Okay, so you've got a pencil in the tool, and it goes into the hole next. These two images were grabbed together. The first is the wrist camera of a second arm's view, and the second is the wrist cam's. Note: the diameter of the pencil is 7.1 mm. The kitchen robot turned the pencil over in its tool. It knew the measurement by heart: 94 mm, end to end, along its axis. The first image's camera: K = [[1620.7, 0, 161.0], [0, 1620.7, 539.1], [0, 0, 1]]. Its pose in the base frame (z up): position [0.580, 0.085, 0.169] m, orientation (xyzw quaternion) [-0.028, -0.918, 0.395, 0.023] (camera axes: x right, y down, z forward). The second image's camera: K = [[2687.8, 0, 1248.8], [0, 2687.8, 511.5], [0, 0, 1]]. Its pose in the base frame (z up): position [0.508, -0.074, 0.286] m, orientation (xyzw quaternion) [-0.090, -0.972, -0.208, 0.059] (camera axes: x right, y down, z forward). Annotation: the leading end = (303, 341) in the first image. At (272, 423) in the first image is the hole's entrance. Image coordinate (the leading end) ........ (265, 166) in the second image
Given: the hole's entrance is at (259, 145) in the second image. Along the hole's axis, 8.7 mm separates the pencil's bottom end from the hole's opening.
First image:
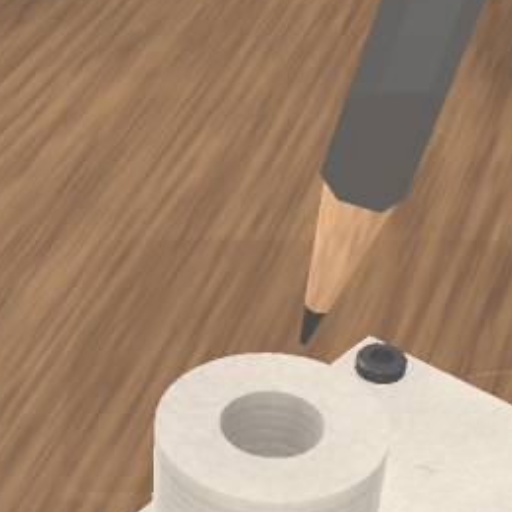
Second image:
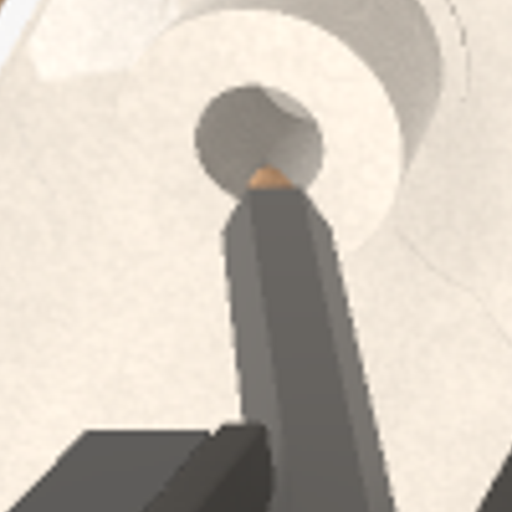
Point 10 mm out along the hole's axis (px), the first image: (280, 332)
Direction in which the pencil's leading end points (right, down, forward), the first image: [-0.23, 0.68, 0.69]
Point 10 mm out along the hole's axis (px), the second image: (234, 182)
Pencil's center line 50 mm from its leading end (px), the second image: (306, 404)
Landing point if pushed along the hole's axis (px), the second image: (286, 134)
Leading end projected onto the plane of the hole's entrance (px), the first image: (295, 420)

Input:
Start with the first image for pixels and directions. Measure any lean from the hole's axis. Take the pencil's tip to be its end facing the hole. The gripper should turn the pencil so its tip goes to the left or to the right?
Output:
So the tip goes to the right.

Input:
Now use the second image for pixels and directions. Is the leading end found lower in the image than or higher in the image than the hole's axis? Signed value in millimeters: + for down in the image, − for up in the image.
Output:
-1

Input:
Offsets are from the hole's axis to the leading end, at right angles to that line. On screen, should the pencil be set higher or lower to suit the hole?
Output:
lower
